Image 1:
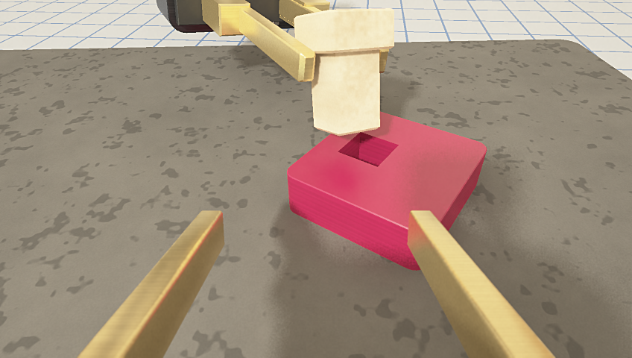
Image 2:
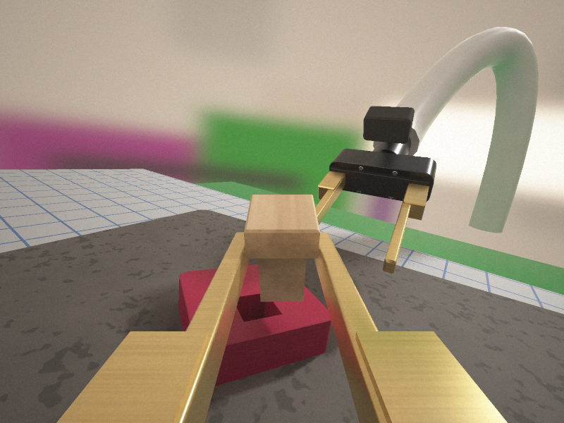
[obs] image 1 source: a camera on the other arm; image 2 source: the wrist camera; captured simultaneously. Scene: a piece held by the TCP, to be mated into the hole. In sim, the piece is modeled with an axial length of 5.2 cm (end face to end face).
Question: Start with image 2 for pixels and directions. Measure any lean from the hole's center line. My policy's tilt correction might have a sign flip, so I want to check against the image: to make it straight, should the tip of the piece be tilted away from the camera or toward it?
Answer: The tip should be tilted toward the camera.
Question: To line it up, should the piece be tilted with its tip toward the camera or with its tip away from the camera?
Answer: Tilt it 19° with its tip toward the camera.
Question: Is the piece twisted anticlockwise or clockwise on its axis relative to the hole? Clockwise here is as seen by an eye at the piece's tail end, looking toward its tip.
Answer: clockwise
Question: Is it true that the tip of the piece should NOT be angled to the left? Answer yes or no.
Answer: no
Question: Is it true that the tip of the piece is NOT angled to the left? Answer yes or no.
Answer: yes
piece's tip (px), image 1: (346, 129)
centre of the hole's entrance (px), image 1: (368, 148)
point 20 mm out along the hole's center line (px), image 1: (371, 113)
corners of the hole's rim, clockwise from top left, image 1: (337, 151), (360, 131), (398, 144), (377, 166)
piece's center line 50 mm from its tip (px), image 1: (342, 16)
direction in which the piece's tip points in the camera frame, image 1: [0.06, 0.94, 0.32]
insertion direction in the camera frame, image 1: [0.02, 0.78, 0.62]
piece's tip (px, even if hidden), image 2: (282, 286)
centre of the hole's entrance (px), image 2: (256, 305)
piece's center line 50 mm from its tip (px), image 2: (282, 213)
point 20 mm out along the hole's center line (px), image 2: (259, 275)
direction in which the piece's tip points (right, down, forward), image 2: [0.00, 0.84, 0.55]
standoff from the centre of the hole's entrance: 1.5 cm
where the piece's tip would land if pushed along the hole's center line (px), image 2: (278, 309)
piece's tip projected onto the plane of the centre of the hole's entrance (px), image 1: (345, 154)
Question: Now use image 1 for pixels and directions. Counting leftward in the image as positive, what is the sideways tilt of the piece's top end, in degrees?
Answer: 5°
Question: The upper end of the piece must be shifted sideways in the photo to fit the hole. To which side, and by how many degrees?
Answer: Right, 5°
